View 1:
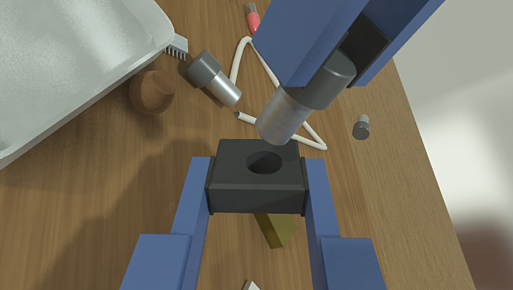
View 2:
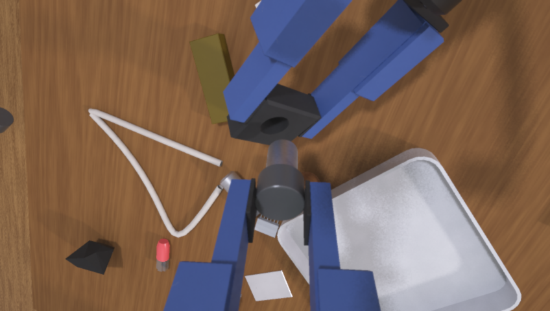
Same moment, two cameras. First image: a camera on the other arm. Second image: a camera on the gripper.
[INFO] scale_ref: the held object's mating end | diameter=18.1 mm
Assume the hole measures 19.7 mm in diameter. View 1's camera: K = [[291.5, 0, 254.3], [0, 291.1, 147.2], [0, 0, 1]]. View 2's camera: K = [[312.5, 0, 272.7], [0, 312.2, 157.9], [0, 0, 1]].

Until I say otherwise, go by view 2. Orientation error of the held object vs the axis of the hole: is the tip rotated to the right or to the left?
Right
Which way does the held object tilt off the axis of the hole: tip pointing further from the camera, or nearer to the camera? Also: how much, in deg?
Further, 27°
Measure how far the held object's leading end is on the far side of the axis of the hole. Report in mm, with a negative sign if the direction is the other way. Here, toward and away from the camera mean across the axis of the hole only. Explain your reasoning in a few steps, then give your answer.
View 2: tip at (282, 149), hole at (274, 125)
View 1: tip at (269, 133), hole at (264, 162)
Let g be the gap along the axis, d the offset away from view 2's camera, and s the offset to the right in view 2
s ≈ 0.9 mm
In view 2 it looks 15.4 mm out along the axis: 0.84 g + 0.54 d = 15.4
In view 1 it looks 2.6 mm across the axis (right is positive): -0.73 d - 0.68 s = 2.6
Solving: g = 21.2 mm, d = -4.4 mm
=> -4.4
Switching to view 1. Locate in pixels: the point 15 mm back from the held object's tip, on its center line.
(286, 111)
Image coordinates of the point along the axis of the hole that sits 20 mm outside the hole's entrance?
(264, 130)
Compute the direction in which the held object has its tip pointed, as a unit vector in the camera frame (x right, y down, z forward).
[-0.44, 0.61, 0.66]
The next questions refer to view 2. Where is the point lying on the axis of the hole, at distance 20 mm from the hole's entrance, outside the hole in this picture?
(281, 151)
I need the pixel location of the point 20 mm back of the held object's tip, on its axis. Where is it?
(281, 170)
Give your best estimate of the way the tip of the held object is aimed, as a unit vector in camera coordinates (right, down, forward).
[0.06, -0.62, 0.78]
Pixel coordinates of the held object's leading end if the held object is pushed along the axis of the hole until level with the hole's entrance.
(275, 122)
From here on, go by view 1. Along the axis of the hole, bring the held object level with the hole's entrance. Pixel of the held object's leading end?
(269, 166)
